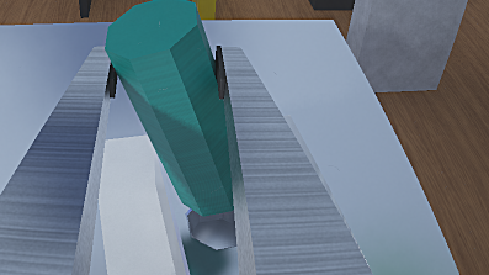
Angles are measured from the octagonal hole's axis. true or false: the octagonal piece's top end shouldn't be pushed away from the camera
false
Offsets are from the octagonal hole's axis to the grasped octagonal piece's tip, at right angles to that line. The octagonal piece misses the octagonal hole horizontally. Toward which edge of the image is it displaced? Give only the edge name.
left
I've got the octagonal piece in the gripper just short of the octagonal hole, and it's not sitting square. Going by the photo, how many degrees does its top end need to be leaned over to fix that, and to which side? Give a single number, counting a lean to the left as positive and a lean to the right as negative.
-17.4°
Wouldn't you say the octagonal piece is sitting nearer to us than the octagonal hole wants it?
Yes
